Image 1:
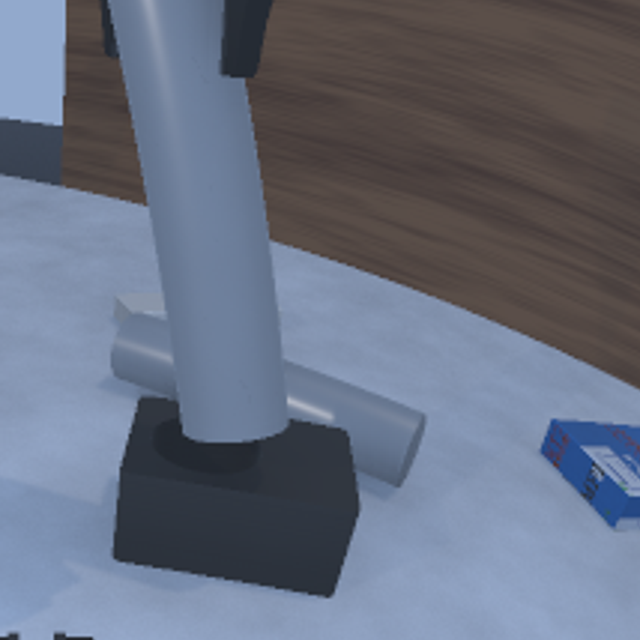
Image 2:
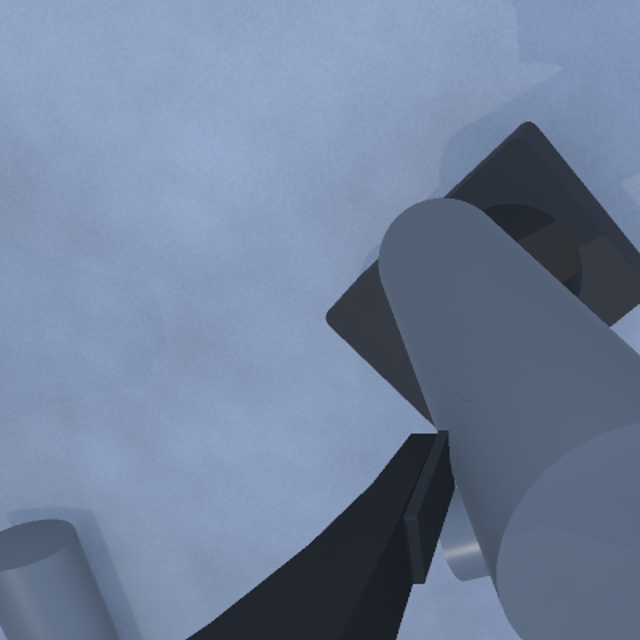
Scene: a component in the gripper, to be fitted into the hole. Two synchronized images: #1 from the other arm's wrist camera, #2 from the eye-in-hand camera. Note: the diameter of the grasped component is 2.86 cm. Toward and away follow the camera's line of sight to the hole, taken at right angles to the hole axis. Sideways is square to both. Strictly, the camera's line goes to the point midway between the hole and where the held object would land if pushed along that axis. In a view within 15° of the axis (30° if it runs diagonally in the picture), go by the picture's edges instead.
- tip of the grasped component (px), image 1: [235, 426]
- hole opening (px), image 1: [206, 443]
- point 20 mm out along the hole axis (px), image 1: [215, 382]
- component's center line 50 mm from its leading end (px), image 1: [211, 239]
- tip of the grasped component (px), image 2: [445, 265]
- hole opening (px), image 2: [514, 273]
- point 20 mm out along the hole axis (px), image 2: [506, 299]
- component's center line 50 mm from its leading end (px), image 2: [492, 335]
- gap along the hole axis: 14.5 mm
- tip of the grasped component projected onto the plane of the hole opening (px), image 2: [454, 248]
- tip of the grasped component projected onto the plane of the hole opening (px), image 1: [227, 471]
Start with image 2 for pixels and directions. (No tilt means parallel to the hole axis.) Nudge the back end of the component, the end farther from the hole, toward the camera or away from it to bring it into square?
Away from it
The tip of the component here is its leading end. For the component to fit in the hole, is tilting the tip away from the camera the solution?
No
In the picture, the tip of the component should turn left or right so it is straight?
right
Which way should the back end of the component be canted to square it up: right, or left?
It should be canted left.
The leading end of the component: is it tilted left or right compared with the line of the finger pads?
left
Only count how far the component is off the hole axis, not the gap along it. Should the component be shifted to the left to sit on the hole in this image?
No
